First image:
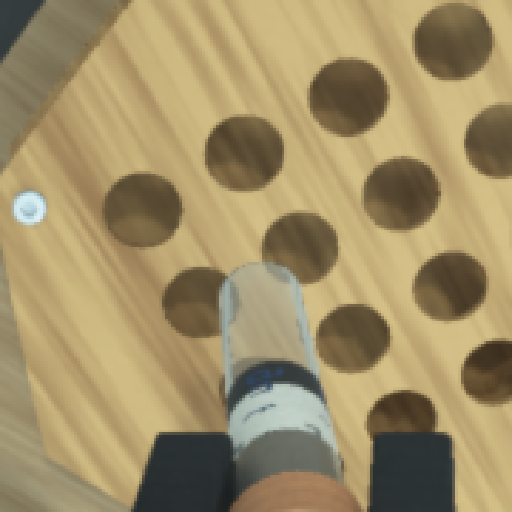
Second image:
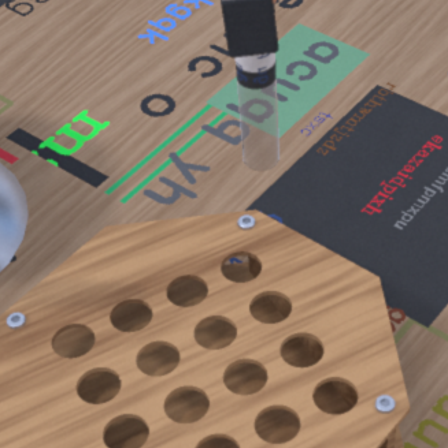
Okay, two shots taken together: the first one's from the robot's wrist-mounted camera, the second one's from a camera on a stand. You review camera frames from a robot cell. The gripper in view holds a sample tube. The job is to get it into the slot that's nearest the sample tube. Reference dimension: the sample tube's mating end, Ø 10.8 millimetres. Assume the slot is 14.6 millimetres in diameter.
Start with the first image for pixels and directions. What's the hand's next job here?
It's lined up and straight, so slide it straight in.
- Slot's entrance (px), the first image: (244, 153)
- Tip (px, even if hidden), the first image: (260, 297)
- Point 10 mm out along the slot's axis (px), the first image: (246, 169)
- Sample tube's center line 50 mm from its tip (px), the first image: (289, 492)
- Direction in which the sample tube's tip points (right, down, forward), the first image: [-0.17, -0.43, 0.88]
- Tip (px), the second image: (261, 159)
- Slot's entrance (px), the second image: (270, 307)
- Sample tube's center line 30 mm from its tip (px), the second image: (256, 80)
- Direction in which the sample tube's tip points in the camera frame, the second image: [0.03, 0.66, 0.75]
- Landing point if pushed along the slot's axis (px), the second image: (270, 305)
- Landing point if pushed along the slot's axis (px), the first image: (239, 154)

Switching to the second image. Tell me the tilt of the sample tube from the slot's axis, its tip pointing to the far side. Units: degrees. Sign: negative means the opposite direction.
-0.2

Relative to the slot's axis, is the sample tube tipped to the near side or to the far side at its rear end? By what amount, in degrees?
Far side, 0.2 degrees

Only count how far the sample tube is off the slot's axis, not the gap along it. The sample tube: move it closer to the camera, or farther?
Closer
